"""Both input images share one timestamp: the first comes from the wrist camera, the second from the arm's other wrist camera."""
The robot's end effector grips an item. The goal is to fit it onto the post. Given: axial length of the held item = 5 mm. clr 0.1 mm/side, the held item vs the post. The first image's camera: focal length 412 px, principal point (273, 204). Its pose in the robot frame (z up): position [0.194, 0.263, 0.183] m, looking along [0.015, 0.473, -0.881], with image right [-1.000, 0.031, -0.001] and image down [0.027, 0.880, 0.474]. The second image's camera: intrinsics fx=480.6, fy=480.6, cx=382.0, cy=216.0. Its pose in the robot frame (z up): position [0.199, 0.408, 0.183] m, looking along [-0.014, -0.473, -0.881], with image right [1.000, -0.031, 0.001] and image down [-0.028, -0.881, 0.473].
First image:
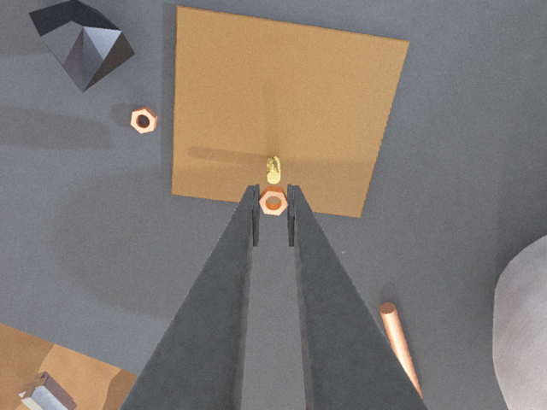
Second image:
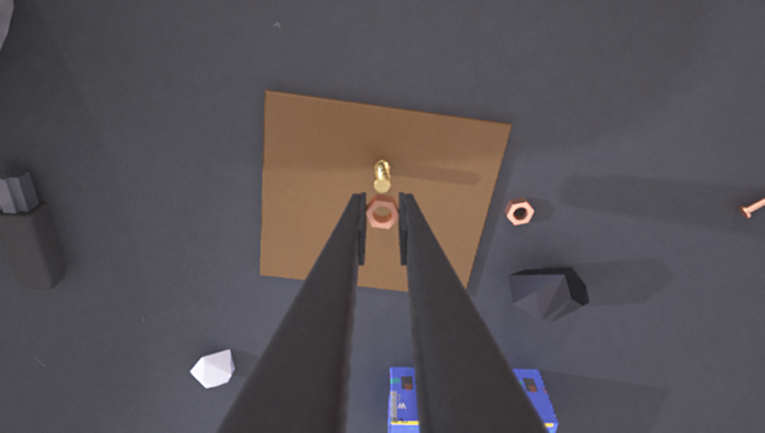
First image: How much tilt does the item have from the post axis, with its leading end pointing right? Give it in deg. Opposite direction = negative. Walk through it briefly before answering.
Leading end at (273, 197)
10 mm back along its center line: (273, 209)
If it were straight, that would be at (273, 209)
The difference has a component of 0.0 px right
At about 2.73 px/mm, that's 0.0 / 2.73 = 0.0 mm
Its rear end leans asin(0.0 / 10) = 0° that way
=> 0

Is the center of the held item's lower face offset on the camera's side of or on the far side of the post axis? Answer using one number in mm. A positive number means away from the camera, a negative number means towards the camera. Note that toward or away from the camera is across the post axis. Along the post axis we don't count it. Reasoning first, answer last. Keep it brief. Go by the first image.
The first image: leading end at (273, 197), post at (273, 178)
The second image: leading end at (382, 207), post at (382, 186)
Let g be the gap along the axis, d the offset away from the first image's camera, and s the offset to the right in the first image
s ≈ -0.1 mm
In the first image it looks 7.4 mm out along the axis: 0.41 g + 0.91 d = 7.4
In the second image it looks 7.2 mm out along the axis: 0.42 g - 0.91 d = 7.2
Solving: g = 17.6 mm, d = 0.2 mm
=> 0.2
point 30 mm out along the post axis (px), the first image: (273, 212)
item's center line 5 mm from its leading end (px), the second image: (382, 214)
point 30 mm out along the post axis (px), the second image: (382, 226)
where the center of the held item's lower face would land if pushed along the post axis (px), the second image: (382, 185)
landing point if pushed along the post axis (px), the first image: (273, 178)

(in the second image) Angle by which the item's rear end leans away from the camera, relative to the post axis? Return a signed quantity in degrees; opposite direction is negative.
0
